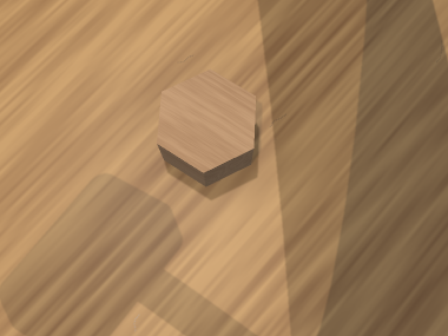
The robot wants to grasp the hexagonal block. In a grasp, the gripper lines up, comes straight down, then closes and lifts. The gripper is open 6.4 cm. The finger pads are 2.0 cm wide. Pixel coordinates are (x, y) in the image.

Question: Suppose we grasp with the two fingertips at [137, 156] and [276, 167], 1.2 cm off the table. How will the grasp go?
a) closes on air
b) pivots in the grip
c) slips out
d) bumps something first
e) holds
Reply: e
